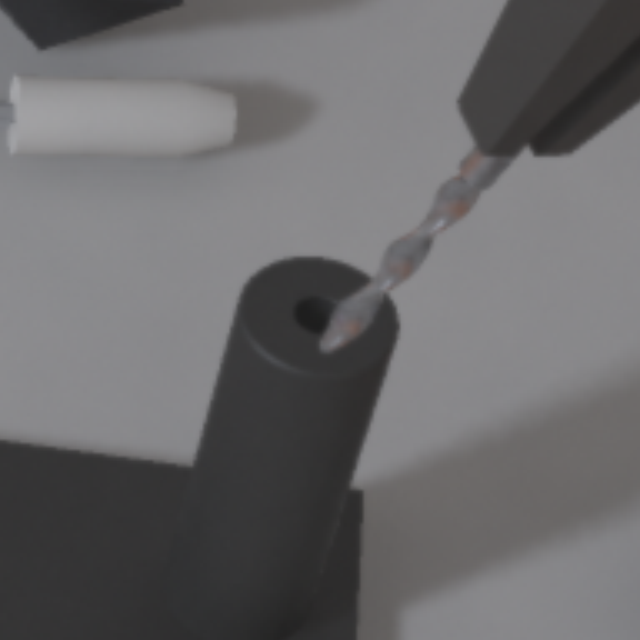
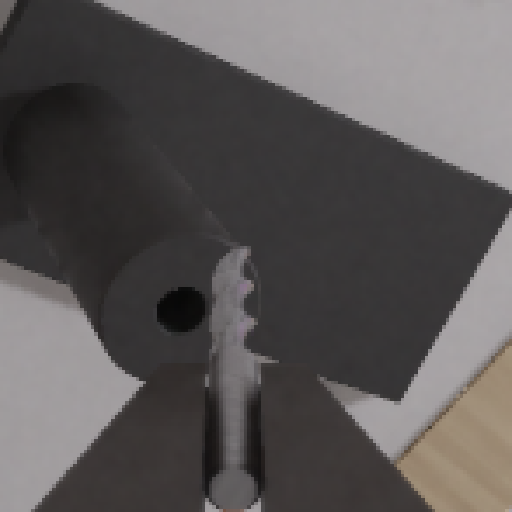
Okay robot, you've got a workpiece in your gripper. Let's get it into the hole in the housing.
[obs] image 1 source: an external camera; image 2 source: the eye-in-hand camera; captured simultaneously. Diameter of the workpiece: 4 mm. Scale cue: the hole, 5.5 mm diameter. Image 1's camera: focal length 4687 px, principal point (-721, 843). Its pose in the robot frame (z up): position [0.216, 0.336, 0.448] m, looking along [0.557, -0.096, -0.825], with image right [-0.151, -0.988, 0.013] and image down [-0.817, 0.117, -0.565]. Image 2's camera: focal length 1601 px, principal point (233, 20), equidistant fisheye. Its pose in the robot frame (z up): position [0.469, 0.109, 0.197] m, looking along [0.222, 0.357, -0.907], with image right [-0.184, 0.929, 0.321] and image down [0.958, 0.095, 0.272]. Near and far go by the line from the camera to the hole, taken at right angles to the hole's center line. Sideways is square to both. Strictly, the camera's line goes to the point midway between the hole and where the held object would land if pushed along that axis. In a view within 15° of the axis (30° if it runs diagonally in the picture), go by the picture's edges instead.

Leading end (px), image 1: (329, 341)
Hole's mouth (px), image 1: (319, 314)
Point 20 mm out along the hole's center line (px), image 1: (355, 191)
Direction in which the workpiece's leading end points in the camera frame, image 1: [-0.35, 0.52, 0.78]
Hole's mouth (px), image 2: (181, 311)
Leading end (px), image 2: (233, 261)
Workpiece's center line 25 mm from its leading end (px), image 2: (233, 351)
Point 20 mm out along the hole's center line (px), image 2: (244, 402)
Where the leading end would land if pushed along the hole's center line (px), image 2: (216, 240)
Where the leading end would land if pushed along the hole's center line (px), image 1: (319, 373)
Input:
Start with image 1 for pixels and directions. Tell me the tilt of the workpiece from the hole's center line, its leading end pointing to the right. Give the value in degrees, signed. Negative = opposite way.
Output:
-19
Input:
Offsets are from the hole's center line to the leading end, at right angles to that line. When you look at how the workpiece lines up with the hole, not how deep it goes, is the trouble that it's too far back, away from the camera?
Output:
No
